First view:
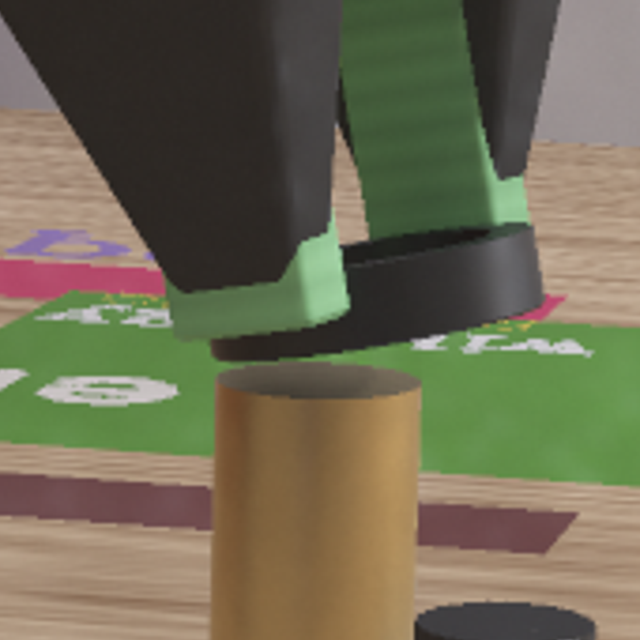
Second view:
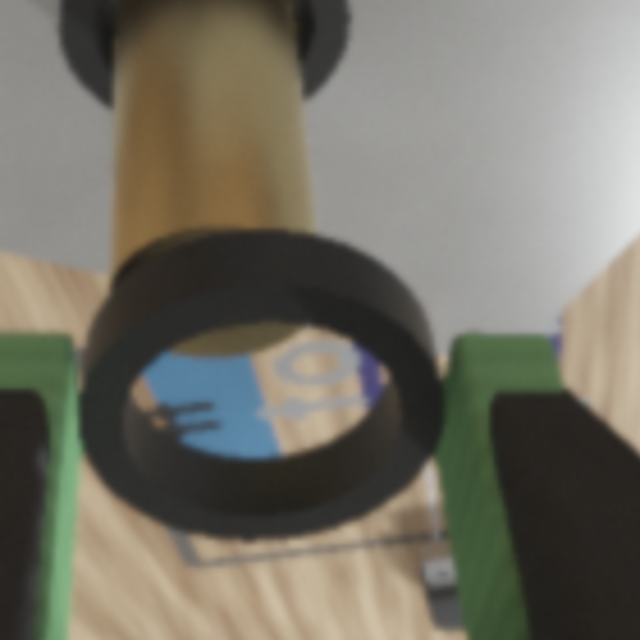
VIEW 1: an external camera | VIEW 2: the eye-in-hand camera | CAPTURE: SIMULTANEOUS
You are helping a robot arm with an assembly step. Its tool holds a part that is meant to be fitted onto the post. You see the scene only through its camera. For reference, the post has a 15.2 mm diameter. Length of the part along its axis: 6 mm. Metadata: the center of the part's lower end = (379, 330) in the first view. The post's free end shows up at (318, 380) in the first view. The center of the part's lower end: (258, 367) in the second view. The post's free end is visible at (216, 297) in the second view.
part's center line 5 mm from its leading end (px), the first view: (368, 265)
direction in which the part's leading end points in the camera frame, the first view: [0.15, 0.98, 0.11]
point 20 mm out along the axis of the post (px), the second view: (225, 554)
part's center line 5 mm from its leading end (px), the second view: (262, 417)
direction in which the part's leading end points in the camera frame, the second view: [0.00, -0.74, 0.67]
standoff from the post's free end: 3.7 mm
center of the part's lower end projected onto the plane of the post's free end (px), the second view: (256, 325)
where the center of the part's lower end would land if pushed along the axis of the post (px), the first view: (378, 378)

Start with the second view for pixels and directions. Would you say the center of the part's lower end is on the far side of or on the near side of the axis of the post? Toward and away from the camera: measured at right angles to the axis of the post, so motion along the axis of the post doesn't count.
far side

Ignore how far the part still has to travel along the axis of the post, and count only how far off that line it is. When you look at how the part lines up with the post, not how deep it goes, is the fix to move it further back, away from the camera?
No

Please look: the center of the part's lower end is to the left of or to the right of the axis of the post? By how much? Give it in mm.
2.8 mm right

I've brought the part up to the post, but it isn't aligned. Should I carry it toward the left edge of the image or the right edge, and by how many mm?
The left edge, 2.8 mm

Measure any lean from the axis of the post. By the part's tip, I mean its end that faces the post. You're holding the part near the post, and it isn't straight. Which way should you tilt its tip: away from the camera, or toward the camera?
toward

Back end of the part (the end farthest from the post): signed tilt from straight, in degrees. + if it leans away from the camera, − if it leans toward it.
-12.0°

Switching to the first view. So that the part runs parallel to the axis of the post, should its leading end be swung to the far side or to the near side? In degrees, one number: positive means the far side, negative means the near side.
4.5

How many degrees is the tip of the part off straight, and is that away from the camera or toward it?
4.5°, toward the camera

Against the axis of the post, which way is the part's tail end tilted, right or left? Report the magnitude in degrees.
11.2 degrees left

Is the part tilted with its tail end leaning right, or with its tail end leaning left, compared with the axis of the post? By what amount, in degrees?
11.2 degrees left
